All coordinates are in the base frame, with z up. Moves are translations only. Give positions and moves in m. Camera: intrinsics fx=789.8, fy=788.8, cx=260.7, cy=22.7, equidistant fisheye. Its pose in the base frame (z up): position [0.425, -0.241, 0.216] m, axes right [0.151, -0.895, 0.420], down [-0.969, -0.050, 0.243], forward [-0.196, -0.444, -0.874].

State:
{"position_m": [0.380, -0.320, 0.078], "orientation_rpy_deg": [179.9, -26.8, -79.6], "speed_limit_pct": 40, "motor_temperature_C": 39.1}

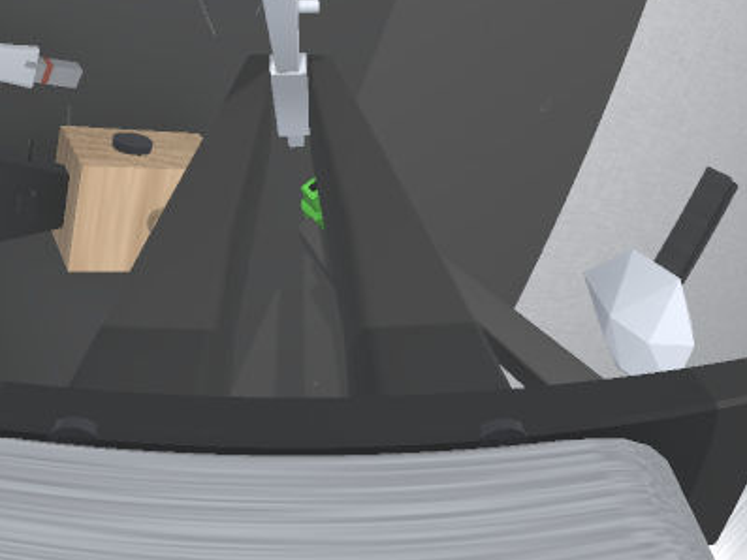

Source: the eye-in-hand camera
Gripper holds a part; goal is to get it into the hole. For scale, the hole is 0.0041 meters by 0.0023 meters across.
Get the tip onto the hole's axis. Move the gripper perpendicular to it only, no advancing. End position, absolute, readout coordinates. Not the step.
[0.382, -0.322, 0.077]
